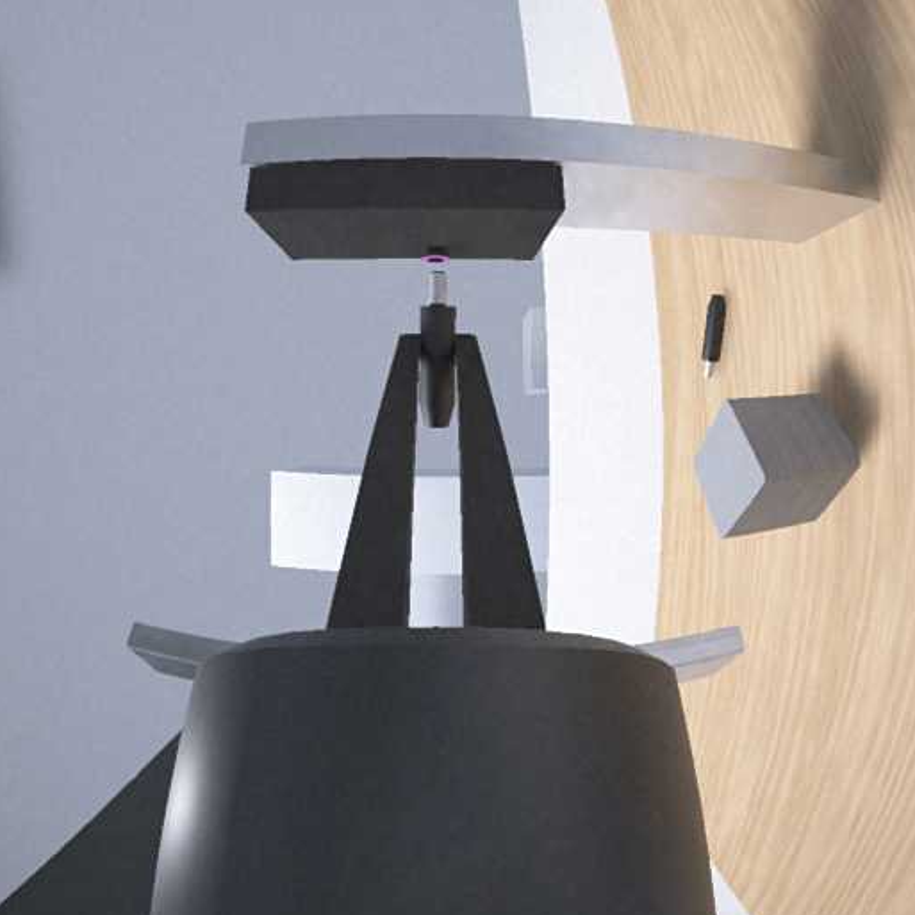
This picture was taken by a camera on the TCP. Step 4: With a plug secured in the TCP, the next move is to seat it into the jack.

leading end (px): [438, 271]
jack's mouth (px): [435, 260]
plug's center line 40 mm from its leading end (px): [437, 399]
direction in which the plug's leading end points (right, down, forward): [0.01, -1.00, 0.02]
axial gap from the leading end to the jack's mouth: 7 mm
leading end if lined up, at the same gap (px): [435, 280]
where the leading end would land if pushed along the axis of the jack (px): [438, 249]
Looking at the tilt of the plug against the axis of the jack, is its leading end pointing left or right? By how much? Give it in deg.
0°
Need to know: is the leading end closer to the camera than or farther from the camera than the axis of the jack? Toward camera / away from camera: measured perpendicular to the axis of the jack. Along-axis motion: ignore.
closer
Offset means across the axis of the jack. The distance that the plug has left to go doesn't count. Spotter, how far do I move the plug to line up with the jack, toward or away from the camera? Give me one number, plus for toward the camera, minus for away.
-12 mm
